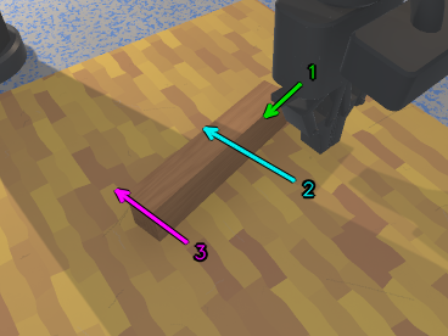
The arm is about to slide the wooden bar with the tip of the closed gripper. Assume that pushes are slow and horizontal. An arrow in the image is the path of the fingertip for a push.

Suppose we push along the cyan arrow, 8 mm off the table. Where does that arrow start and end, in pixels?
From (293, 180) to (205, 129)

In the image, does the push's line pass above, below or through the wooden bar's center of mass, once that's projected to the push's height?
Above it

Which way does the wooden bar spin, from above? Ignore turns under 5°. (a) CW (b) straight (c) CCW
c
